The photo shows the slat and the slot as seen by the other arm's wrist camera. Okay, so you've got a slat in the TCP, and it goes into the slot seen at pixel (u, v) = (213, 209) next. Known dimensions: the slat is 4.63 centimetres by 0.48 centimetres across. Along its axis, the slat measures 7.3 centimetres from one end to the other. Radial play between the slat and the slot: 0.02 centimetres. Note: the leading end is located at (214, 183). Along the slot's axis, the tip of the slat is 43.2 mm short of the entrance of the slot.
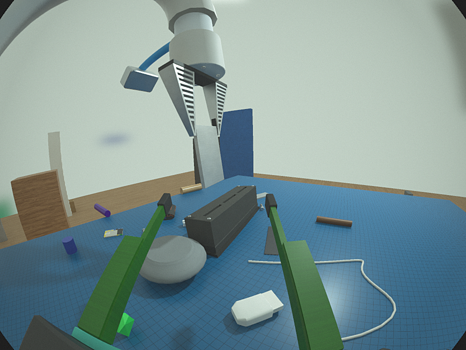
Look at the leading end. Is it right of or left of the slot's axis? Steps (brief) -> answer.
Leading end at (214, 183), slot at (213, 209)
Gap along the axis ≈ 43.2 mm
Pushed straight in, it lands at (218, 215)
Its miss has a component of 4.7 px right
Scale that way ≈ 0.72 px/mm
Offset = 4.7 / 0.72 = 6.5 mm
=> Right
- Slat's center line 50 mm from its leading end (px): (207, 144)
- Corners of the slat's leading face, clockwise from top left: (202, 188), (221, 179), (224, 179), (205, 188)
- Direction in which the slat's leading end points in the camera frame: [0.14, 0.98, 0.15]
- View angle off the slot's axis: 70°
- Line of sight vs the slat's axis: 79°
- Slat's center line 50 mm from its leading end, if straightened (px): (209, 143)
